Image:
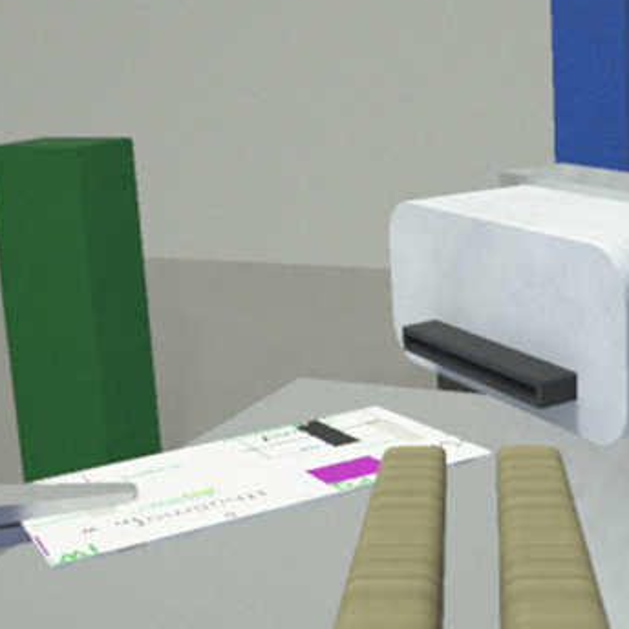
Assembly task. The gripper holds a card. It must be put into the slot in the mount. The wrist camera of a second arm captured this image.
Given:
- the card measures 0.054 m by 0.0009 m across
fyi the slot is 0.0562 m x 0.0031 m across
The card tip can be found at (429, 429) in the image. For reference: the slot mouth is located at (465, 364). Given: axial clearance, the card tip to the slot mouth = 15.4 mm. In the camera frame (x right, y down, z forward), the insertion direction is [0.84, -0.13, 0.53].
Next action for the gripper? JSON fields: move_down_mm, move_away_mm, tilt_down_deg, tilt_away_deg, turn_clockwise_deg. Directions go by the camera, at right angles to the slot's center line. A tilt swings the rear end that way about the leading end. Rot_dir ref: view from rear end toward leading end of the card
{"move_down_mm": -12.3, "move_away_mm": 4.4, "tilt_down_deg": 1, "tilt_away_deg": -2, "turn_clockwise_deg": 6}
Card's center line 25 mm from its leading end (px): (326, 453)
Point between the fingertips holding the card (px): (136, 500)
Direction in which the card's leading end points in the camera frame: [0.86, -0.13, 0.50]
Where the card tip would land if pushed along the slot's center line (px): (487, 414)
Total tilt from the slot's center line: 2.3°
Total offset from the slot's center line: 13.0 mm
